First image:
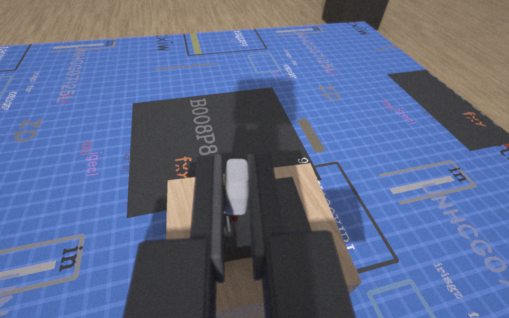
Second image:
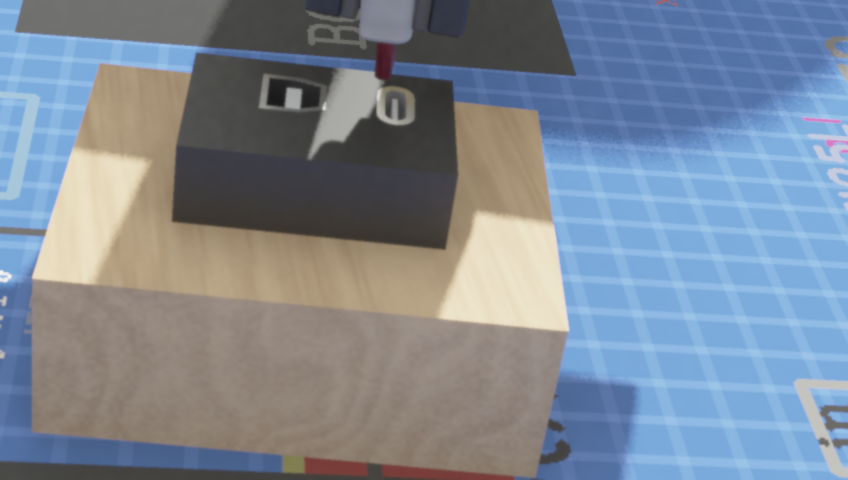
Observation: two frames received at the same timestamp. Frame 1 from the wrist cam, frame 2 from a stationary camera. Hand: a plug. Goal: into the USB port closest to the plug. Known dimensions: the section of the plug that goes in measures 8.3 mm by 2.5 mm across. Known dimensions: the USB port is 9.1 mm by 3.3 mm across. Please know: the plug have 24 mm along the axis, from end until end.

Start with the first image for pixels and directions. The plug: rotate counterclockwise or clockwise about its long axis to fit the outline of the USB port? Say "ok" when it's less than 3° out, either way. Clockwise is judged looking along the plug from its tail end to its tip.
Counterclockwise

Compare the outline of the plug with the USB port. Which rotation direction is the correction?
Counterclockwise

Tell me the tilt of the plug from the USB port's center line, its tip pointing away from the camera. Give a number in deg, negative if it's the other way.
-1

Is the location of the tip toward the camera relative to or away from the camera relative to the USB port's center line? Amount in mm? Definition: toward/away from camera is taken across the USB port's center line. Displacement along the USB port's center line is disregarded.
Away, 0.5 mm

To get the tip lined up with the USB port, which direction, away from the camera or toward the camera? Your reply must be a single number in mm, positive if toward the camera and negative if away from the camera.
0.5

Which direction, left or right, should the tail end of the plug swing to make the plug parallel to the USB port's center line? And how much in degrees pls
Left, 3°

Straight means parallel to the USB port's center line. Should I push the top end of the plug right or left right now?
Left
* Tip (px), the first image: [234, 212]
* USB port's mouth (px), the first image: [228, 222]
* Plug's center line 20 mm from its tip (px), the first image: [236, 178]
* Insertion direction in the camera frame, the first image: [-0.04, 0.67, 0.74]
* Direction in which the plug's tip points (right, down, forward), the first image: [-0.09, 0.68, 0.72]
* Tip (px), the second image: [384, 67]
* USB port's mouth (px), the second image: [395, 105]
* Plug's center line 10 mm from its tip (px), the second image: [389, 7]
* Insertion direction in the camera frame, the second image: [-0.13, 0.82, 0.56]
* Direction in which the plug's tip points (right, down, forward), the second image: [-0.08, 0.82, 0.57]
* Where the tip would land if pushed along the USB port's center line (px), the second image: [379, 104]
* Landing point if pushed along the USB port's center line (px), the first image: [234, 221]
